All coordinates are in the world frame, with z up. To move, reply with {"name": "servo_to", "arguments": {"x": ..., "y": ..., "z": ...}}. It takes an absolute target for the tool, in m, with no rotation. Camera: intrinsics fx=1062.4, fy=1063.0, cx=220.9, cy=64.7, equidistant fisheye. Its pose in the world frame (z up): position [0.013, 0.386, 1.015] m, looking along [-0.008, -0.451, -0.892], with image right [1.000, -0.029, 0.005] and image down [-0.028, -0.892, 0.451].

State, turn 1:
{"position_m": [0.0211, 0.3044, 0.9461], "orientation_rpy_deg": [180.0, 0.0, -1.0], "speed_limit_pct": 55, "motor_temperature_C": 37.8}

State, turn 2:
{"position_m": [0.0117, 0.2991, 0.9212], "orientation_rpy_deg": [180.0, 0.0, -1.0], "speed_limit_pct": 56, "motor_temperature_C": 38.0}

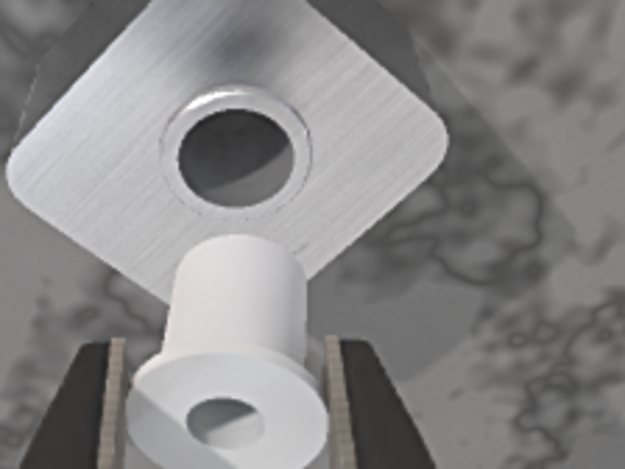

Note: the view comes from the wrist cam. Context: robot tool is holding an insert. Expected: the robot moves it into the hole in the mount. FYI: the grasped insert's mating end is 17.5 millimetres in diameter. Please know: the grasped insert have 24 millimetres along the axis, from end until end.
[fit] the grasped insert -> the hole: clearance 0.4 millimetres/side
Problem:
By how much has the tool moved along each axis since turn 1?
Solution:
[-0.0094, -0.0053, -0.0249]
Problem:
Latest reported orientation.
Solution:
[180.0, 0.0, -1.0]
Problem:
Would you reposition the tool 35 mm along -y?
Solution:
{"name": "servo_to", "arguments": {"x": 0.0117, "y": 0.2641, "z": 0.9212}}
